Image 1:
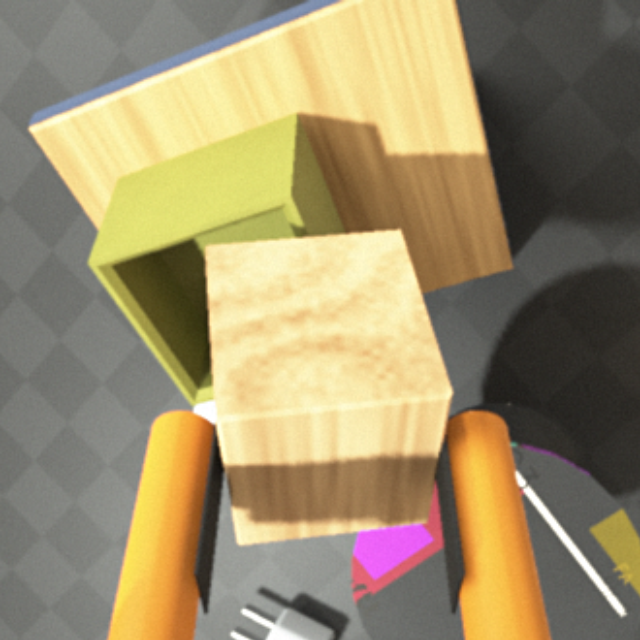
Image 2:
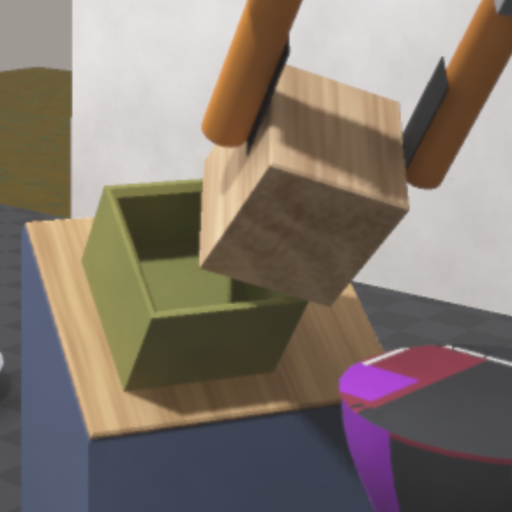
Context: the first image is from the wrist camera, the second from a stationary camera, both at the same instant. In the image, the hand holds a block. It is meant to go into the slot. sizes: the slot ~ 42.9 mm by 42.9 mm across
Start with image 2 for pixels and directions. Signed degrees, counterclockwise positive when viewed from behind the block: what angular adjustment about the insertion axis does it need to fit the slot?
+20

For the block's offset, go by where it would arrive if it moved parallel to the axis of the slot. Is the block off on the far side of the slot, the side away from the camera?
Yes

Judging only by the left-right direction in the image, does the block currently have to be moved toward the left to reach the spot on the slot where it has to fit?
Yes

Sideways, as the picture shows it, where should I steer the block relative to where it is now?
Further left

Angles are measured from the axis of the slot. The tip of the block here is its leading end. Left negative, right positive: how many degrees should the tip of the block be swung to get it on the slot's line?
9°
